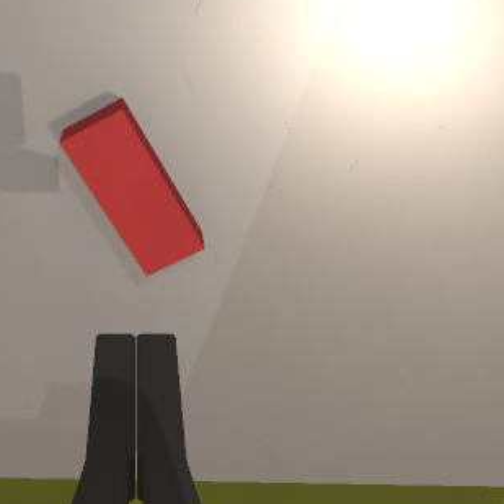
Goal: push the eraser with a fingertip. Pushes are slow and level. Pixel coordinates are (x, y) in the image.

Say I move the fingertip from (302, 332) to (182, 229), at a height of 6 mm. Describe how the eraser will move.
It slides along with almost no turn.
